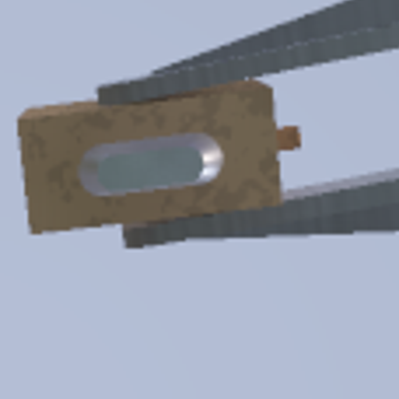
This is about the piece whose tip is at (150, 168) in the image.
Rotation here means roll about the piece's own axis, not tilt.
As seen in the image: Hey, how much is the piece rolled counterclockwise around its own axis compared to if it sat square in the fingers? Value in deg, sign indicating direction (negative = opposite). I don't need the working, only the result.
-4
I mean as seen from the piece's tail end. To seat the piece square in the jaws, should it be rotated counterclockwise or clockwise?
Clockwise
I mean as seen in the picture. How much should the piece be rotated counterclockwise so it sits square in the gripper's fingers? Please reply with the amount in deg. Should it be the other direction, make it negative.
+4
